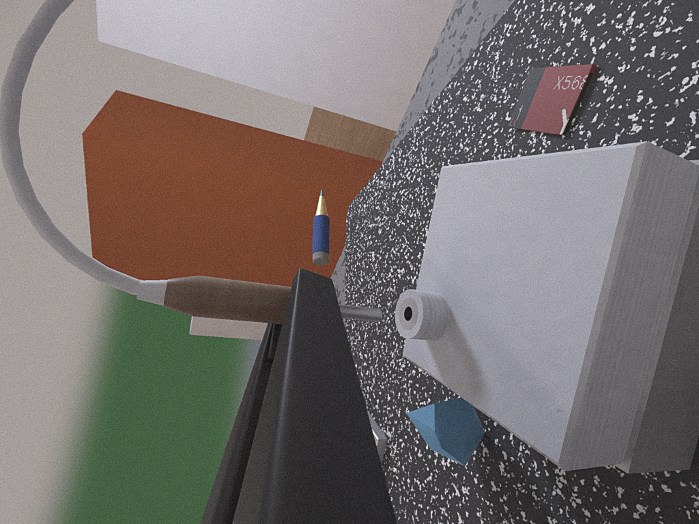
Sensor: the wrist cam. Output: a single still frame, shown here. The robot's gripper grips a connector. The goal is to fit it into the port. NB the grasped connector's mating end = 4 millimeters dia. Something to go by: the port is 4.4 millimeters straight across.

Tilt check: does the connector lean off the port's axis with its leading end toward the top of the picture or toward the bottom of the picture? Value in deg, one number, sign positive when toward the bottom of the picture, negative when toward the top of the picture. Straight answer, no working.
+1
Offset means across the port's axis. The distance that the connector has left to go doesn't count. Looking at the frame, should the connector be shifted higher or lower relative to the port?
Higher
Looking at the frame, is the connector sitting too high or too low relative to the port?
Too low
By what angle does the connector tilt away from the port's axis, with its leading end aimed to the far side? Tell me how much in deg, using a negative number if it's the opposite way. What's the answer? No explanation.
-3
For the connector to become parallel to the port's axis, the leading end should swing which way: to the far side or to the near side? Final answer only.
Far side
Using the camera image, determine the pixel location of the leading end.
(379, 315)
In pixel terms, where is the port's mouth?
(408, 313)
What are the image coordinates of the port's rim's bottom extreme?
(407, 321)
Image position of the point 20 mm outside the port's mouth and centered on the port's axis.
(349, 307)
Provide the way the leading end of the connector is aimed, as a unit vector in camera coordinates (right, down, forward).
[0.92, 0.15, 0.37]
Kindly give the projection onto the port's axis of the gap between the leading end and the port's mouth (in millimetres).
7.9
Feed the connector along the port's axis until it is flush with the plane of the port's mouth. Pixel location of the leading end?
(401, 317)
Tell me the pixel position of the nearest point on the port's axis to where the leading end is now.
(385, 311)
